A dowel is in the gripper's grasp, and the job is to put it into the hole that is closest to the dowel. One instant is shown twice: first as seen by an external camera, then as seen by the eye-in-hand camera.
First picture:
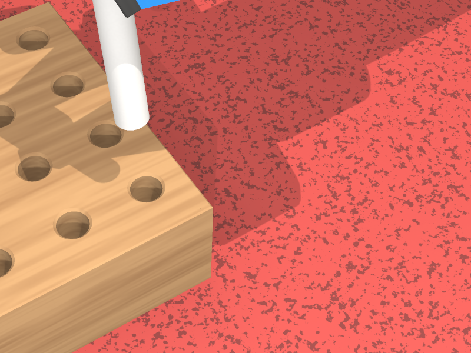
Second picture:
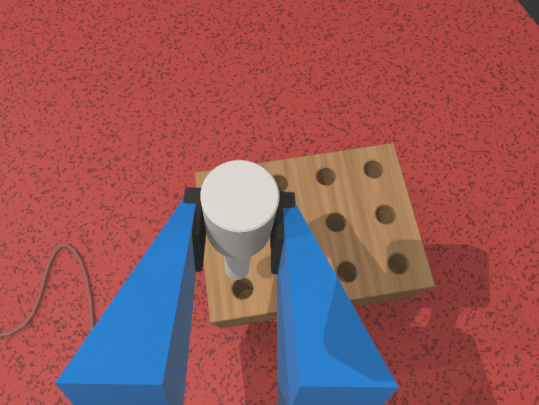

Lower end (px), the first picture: (132, 119)
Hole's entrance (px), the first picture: (146, 187)
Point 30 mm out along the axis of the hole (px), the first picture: (143, 132)
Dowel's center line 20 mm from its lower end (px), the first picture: (124, 73)
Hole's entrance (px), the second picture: (242, 288)
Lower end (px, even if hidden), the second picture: (237, 268)
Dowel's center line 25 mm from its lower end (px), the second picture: (237, 253)
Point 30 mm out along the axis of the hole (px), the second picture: (237, 278)
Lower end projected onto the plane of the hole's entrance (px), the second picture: (243, 282)
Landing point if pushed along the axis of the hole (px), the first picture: (137, 189)
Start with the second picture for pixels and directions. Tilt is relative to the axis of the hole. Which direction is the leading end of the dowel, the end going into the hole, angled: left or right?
left
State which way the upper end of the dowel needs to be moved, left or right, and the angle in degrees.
Left, 6 degrees
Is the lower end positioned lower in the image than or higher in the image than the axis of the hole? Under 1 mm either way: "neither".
Higher
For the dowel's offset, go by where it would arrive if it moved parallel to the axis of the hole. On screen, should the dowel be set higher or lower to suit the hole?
lower
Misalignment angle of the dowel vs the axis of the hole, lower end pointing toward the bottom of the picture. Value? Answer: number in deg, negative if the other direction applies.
2
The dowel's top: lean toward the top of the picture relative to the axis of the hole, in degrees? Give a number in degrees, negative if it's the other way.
2
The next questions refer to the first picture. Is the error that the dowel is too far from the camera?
No
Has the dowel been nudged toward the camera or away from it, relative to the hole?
Toward it
